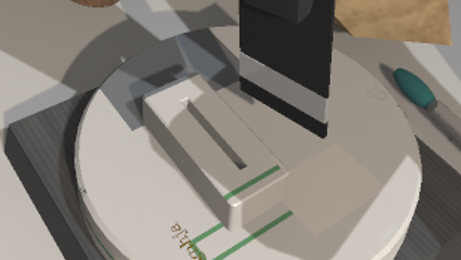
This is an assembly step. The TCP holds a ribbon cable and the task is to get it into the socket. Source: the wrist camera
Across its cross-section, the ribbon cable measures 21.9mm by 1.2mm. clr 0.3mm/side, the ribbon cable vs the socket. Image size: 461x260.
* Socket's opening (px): (212, 131)
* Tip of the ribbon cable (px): (281, 111)
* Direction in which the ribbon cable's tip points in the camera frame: [0.00, 0.85, 0.53]
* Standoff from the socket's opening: 11.7 mm
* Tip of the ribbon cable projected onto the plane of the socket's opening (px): (275, 149)
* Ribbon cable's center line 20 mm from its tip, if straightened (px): (293, 37)

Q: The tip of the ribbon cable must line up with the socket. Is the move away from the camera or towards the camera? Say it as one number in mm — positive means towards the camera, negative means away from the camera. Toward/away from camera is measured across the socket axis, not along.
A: -3.0

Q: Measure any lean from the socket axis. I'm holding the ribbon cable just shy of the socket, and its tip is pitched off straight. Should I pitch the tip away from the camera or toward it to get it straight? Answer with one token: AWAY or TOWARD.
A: AWAY

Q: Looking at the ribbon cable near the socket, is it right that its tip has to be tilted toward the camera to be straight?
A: No

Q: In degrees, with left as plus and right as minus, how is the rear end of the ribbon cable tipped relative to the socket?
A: +5.8°

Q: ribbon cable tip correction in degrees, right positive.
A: -5.8

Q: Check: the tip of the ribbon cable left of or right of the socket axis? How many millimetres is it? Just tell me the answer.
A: Right, 13.8 mm

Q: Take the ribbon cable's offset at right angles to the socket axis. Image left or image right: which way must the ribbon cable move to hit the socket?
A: Image left

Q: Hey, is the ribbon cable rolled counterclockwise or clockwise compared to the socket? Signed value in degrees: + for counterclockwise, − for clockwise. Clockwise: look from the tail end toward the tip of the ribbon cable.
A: 10.6

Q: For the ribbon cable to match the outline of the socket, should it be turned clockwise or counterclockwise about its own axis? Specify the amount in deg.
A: Clockwise, 10.6°
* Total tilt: 7.1°
